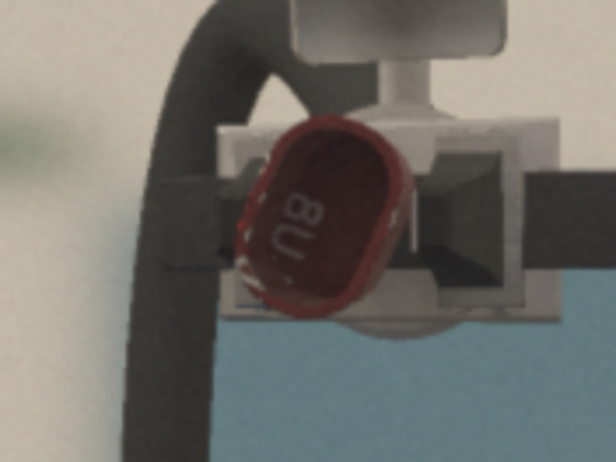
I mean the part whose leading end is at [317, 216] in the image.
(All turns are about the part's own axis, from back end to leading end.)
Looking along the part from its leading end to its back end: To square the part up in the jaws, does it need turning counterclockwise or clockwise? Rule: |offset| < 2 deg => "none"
Counterclockwise

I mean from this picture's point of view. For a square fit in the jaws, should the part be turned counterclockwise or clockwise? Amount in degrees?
23.9 deg counterclockwise

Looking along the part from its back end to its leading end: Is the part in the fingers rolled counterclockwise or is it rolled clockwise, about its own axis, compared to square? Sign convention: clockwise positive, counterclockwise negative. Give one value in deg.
-23.9

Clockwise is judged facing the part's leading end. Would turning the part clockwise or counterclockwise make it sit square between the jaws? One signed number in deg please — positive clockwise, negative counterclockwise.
-23.9
